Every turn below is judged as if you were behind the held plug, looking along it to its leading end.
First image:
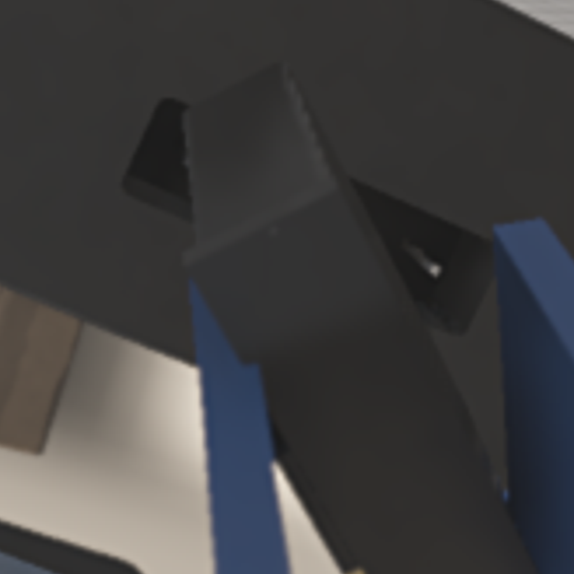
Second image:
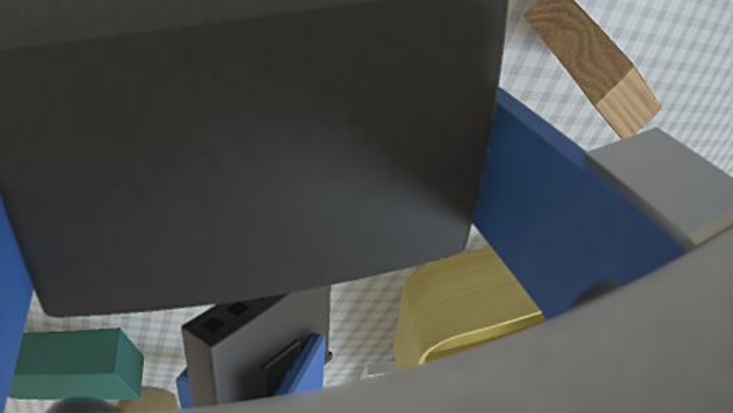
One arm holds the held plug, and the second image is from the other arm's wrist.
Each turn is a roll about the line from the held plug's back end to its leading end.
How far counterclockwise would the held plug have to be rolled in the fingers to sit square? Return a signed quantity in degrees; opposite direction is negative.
-20

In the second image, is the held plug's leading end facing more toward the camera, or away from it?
Toward
